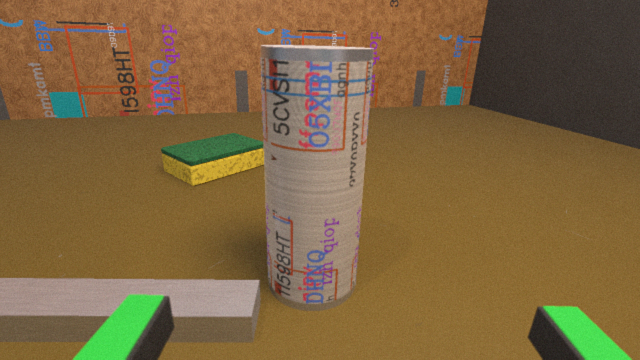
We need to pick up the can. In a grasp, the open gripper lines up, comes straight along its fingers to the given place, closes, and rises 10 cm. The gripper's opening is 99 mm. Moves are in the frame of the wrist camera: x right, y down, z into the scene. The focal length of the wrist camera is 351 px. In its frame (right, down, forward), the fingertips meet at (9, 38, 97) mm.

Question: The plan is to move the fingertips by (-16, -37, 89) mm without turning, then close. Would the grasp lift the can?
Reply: Yes
